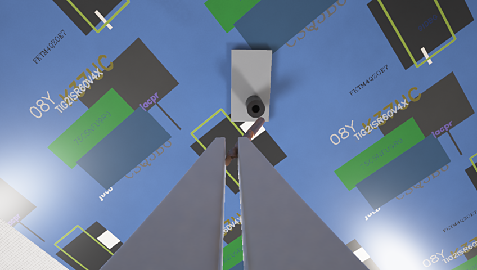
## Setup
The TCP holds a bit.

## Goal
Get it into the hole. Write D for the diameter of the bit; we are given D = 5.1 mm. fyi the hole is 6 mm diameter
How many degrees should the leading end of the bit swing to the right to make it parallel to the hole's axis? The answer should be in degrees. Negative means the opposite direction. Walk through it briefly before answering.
Leading end at (261, 120)
50 mm back along its center line: (240, 146)
If it were straight, that would be at (272, 148)
The difference has a component of 31.8 px to the left
At about 2.06 px/mm, that's 31.8 / 2.06 = 15.4 mm
Its rear end leans asin(15.4 / 50) = 18° that way, so its leading end points to the right
=> -18

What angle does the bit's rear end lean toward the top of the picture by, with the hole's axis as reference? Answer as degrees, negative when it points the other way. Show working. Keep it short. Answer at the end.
Leading end at (261, 120)
50 mm back along its center line: (240, 146)
If it were straight, that would be at (272, 148)
The difference has a component of 0.9 px toward the top of the picture
At about 1.93 px/mm, that's 0.9 / 1.93 = 0.5 mm
Its rear end leans asin(0.5 / 50) = 1° that way, so its leading end points toward the bottom of the picture
=> 1

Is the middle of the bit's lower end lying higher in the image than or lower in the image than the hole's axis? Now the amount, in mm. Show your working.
Leading end at (261, 120), hole at (256, 109)
Gap along the axis ≈ 28.7 mm
Pushed straight in, it lands at (257, 110)
Its miss has a component of 1.3 px toward the bottom of the picture
Scale that way ≈ 1.3 px/mm
Offset = 1.3 / 1.3 = 1.0 mm
=> 1.0 mm lower

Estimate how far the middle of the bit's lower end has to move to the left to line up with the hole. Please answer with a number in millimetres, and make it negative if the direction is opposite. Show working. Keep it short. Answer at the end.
Leading end at (261, 120), hole at (256, 109)
Gap along the axis ≈ 28.7 mm
Pushed straight in, it lands at (257, 110)
Its miss has a component of 1.2 px to the right
Scale that way ≈ 1.33 px/mm
Offset = 1.2 / 1.33 = 0.9 mm
=> 0.9
